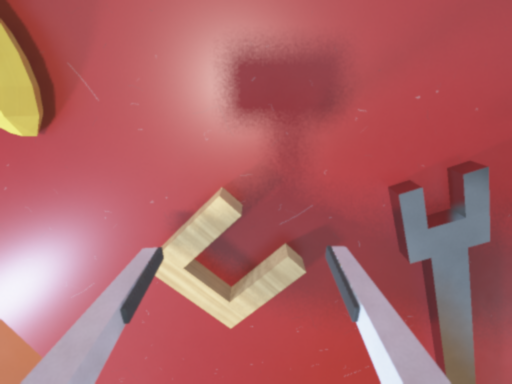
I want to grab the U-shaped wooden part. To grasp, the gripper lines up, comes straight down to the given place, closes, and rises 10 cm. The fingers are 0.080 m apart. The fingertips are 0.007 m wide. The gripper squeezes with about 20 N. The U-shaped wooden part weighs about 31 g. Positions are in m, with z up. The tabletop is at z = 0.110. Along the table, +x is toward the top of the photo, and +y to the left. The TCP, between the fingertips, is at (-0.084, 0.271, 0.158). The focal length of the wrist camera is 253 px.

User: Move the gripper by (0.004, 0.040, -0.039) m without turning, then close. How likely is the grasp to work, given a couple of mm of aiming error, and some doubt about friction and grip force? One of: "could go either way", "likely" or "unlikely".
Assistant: could go either way

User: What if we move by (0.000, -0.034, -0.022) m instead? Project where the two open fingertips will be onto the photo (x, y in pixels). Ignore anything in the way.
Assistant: (235, 229) and (374, 228)

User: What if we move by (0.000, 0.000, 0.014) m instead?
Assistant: (153, 271) and (333, 270)

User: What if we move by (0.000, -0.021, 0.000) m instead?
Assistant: (206, 252) and (368, 251)

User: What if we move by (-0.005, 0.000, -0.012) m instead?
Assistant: (172, 247) and (318, 246)

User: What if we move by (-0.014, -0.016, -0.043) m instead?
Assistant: (211, 231) and (330, 230)

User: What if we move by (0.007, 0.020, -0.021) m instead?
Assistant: (139, 219) and (282, 218)

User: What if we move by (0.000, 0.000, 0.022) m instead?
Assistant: (145, 284) and (339, 283)
